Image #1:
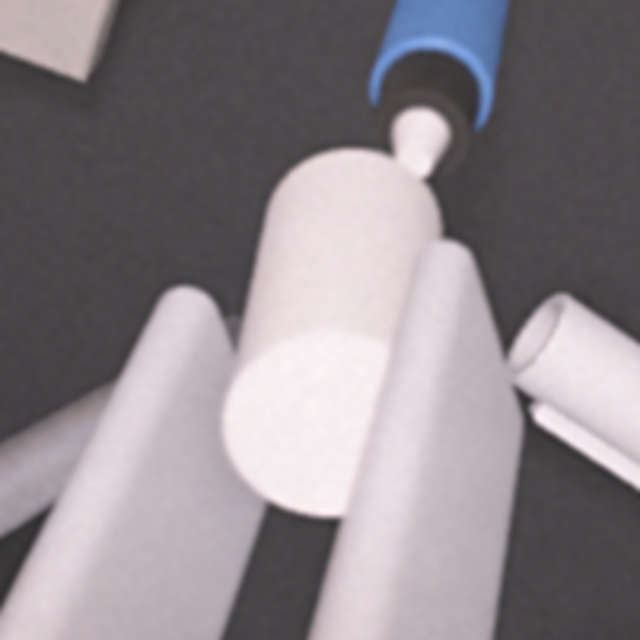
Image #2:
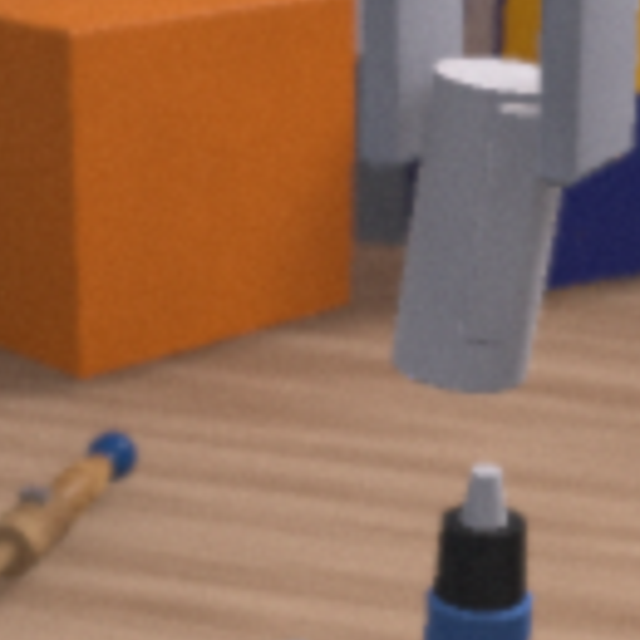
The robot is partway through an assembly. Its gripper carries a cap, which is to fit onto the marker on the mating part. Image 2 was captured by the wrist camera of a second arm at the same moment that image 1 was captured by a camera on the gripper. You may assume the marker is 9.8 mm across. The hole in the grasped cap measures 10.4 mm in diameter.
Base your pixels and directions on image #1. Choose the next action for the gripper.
Tilt the cap's back end 4.5° to the left and 4.5° away from the viewer, pivoting on its leading end. Move the cap 3 mm to the right and 2 mm toward the viewer. Then slide it straight on.

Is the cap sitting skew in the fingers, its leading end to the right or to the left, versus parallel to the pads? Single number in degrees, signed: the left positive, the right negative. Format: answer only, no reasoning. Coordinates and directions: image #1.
8.2

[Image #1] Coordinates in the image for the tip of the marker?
(413, 163)

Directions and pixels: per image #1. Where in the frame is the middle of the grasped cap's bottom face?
(354, 227)

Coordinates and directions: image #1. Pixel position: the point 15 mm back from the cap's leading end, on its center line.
(344, 316)

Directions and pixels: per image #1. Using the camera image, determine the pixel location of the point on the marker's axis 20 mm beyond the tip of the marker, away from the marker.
(384, 281)

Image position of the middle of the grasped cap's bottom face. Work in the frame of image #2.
(458, 369)

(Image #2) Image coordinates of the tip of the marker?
(486, 470)

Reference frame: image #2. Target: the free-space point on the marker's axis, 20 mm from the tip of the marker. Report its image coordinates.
(496, 281)

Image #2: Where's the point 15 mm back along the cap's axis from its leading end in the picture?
(482, 226)

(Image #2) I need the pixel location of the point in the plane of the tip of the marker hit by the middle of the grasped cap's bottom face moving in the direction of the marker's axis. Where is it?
(453, 462)

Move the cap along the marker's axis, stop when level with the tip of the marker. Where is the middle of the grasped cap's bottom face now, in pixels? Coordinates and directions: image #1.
(371, 170)

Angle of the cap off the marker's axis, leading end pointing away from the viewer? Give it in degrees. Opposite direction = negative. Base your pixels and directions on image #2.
1.0

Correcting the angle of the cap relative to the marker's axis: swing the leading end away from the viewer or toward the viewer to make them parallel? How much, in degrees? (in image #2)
1.0° toward
